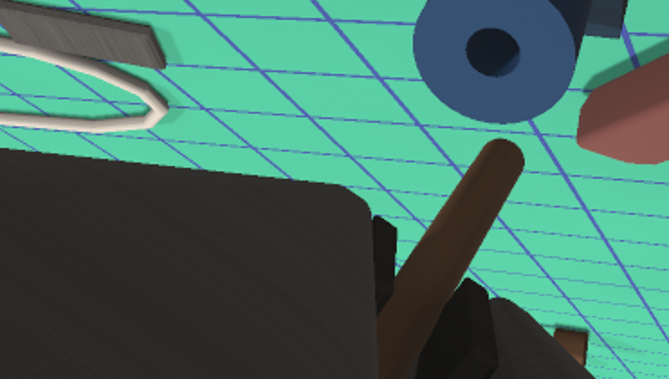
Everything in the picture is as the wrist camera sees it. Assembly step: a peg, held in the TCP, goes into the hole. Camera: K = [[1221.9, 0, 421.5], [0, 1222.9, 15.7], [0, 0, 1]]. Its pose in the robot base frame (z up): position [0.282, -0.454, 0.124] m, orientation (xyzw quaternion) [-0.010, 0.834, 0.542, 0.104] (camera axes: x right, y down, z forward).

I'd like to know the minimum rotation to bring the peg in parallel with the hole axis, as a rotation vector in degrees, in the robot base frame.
[-11, -3, -2]

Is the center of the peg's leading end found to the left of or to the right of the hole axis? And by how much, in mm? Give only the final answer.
4.5 mm right

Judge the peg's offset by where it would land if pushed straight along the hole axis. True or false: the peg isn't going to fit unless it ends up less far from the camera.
True

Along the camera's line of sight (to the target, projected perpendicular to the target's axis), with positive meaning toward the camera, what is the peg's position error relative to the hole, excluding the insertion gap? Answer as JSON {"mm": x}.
{"mm": -6.8}

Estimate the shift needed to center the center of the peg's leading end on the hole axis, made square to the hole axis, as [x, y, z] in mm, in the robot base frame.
[2.8, -5.9, -4.9]

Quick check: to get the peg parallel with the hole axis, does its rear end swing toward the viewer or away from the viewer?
Away

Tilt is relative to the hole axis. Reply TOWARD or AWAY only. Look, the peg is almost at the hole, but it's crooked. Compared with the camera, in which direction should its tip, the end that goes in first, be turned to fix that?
TOWARD

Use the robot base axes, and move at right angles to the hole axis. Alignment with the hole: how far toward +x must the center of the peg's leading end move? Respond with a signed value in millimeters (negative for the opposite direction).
2.8

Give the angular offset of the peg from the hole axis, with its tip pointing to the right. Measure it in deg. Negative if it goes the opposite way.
6

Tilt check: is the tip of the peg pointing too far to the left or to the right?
right

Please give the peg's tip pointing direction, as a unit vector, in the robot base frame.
[-0.09, 0.77, -0.63]

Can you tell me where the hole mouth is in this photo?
(492, 52)

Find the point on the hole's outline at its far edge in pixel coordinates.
(485, 75)

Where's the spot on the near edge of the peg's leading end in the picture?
(509, 140)

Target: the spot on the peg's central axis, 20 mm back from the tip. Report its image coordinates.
(449, 244)

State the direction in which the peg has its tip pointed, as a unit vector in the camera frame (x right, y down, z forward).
[0.28, -0.24, 0.93]

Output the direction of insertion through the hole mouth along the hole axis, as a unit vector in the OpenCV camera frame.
[0.23, -0.43, 0.87]

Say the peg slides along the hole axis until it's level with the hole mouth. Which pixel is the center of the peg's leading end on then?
(514, 120)
